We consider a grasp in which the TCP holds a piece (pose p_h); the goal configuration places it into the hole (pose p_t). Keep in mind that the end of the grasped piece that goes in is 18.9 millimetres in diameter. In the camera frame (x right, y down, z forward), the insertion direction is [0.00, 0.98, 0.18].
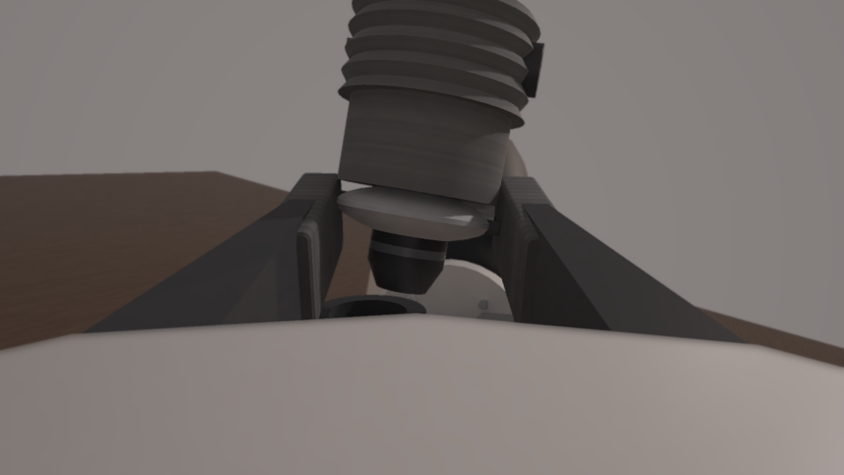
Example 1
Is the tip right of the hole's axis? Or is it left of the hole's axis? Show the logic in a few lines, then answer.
Tip at (401, 288), hole at (367, 311)
Gap along the axis ≈ 6.5 mm
Pushed straight in, it lands at (401, 313)
Its miss has a component of 34.0 px right
Scale that way ≈ 4.0 px/mm
Offset = 34.0 / 4.0 = 8.5 mm
Final answer: right
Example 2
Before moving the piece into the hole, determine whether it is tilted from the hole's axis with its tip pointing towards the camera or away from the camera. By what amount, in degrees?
6° towards
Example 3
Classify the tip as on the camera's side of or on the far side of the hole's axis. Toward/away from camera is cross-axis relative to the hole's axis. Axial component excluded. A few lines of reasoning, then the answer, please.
Tip at (401, 288), hole at (367, 311)
Gap along the axis ≈ 6.5 mm
Pushed straight in, it lands at (401, 313)
Its miss has a component of 3.1 px towards the camera
Scale that way ≈ 1.26 px/mm
Offset = 3.1 / 1.26 = 2.5 mm
Final answer: camera's side
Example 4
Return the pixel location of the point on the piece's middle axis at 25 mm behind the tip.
(417, 188)
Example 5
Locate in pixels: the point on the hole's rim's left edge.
(327, 312)
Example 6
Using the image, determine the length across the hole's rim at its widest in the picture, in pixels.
80
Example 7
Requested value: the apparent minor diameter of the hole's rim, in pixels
25
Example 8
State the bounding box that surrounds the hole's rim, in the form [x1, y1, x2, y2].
[327, 299, 406, 324]
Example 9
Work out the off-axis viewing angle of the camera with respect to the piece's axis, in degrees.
81
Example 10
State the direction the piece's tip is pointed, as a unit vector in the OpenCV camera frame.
[-0.17, 0.98, 0.06]
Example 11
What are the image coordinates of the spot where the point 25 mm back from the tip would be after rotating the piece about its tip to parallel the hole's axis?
(400, 187)
